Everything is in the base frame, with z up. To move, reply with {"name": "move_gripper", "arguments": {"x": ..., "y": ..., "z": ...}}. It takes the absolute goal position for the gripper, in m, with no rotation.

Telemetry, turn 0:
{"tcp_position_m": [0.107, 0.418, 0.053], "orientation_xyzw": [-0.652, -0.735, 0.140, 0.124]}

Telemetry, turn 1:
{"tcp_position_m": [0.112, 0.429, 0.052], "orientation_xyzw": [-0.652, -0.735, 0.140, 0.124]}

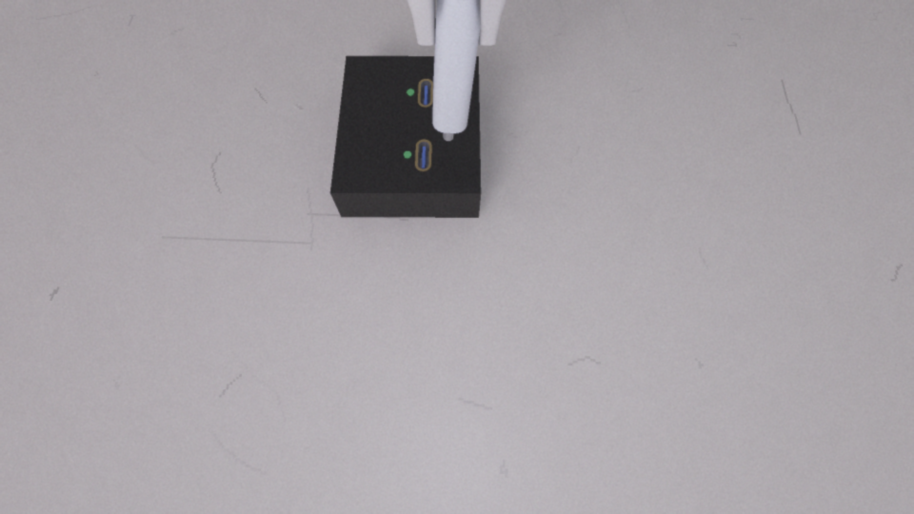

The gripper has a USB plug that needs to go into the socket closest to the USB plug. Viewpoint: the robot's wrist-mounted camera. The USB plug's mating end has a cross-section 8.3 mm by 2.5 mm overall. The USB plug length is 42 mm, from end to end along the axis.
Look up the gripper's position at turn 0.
[0.107, 0.418, 0.053]
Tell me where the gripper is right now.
[0.112, 0.429, 0.052]
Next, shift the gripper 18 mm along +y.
{"name": "move_gripper", "arguments": {"x": 0.112, "y": 0.447, "z": 0.052}}
